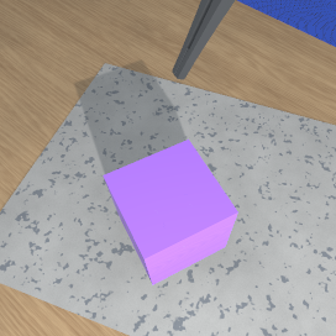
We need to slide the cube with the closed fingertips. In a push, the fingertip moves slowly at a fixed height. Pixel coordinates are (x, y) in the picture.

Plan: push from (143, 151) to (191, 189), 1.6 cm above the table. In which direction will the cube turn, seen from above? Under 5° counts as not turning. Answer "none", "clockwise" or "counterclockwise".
clockwise
